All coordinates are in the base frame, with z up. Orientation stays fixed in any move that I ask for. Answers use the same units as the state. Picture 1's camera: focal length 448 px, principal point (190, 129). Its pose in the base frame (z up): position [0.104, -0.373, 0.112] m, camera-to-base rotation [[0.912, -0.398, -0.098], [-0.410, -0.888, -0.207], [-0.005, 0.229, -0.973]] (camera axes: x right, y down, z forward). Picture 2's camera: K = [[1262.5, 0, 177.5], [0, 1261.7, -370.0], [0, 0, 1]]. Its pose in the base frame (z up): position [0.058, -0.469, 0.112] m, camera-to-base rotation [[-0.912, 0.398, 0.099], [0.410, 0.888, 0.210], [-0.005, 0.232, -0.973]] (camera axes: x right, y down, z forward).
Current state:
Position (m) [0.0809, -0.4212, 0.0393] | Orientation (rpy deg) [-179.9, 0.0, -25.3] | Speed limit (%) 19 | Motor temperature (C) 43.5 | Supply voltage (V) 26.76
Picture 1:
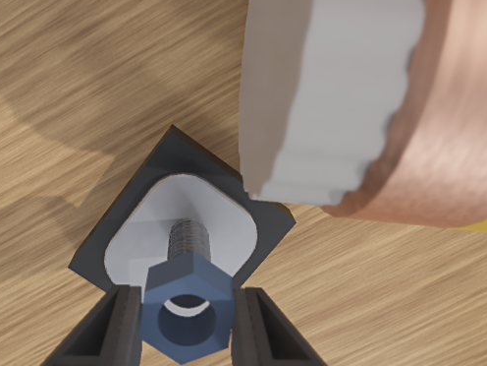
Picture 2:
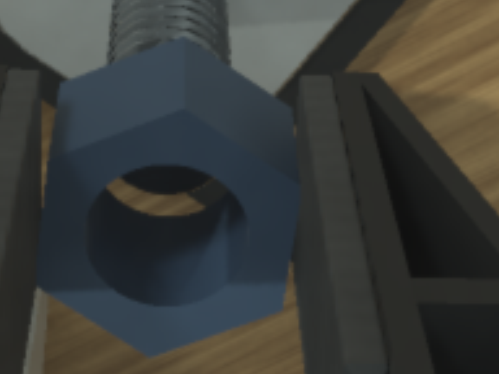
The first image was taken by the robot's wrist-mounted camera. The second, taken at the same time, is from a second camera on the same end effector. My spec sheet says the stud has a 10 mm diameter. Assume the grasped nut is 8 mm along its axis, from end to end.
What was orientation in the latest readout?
[-179.9, 0.0, -25.3]
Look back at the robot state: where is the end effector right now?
[0.0809, -0.4212, 0.0393]
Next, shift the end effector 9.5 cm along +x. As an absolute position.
[0.1759, -0.4212, 0.0393]
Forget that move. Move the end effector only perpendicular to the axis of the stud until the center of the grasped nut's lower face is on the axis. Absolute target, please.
[0.0810, -0.4212, 0.0393]
